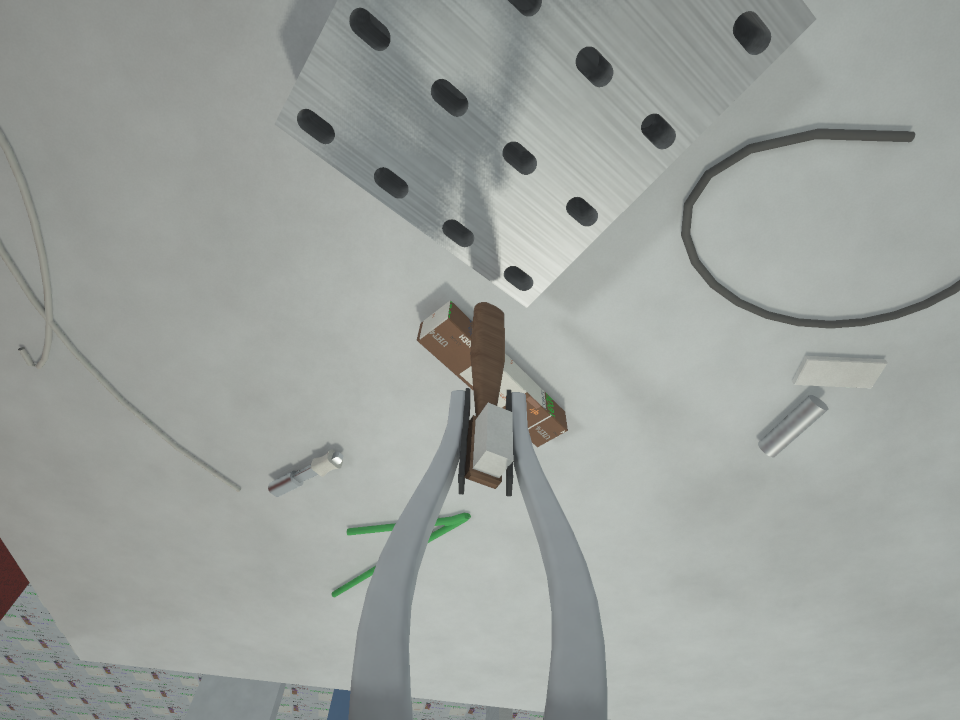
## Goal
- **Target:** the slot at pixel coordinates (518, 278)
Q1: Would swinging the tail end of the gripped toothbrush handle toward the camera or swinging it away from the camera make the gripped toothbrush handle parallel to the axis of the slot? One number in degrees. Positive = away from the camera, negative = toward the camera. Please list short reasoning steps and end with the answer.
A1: If it were straight, the gripped toothbrush handle would be seen about 31° from end-on
It's seen about 31° from end-on
Its tail end leans 31 - 31 = 0°
Final answer: 0
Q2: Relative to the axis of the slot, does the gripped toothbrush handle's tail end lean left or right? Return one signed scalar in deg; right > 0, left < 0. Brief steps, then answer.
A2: Leading end at (489,308)
50 mm back along its center line: (486,376)
If it were straight, that would be at (486,376)
The difference has a component of 0.0 px right
At about 2.62 px/mm, that's 0.0 / 2.62 = 0.0 mm
Its tail end leans asin(0.0 / 50) = 0° that way
Final answer: 0
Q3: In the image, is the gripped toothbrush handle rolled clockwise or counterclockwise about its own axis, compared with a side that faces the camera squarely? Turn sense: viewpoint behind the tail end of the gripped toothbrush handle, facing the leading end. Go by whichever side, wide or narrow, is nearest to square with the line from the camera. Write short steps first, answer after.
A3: Across its leading end, its midline runs from (480,304) to (497,311)
Square to the camera, that would run from (479,307) to (499,308)
So it's rolled about 26° clockwise
Final answer: Clockwise
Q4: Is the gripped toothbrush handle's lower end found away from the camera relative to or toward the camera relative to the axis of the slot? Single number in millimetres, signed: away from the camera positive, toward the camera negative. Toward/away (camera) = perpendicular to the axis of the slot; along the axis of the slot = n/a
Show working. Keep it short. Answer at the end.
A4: Leading end at (489,308), slot at (518,278)
Gap along the axis ≈ 14.2 mm
Pushed straight in, it lands at (490,292)
Its miss has a component of 13.8 px away from the camera
Scale that way ≈ 1.86 px/mm
Offset = 13.8 / 1.86 = 7.4 mm
Final answer: 7.4
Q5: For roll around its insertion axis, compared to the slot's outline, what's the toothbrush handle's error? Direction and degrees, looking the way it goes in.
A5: Counterclockwise 12°
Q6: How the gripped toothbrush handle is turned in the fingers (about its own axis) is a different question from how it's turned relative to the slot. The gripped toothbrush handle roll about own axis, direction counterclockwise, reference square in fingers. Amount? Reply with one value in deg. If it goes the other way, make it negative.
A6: -26
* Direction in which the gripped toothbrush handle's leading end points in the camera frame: [0.03, -0.60, 0.80]
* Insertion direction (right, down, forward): [0.03, -0.60, 0.80]
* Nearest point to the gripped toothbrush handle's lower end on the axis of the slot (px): (519,293)
